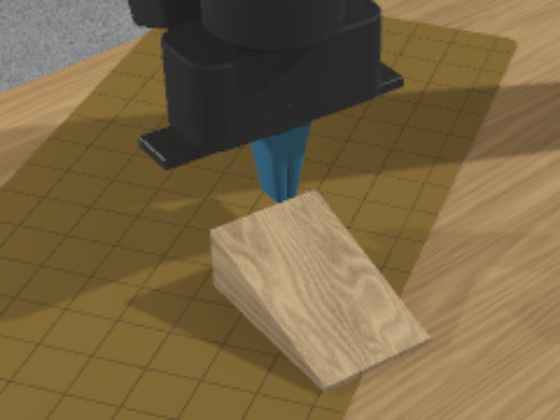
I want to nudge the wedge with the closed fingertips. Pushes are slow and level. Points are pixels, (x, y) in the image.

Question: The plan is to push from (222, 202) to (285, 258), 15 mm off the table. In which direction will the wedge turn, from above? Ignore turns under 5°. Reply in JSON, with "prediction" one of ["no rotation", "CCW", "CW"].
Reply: {"prediction": "no rotation"}
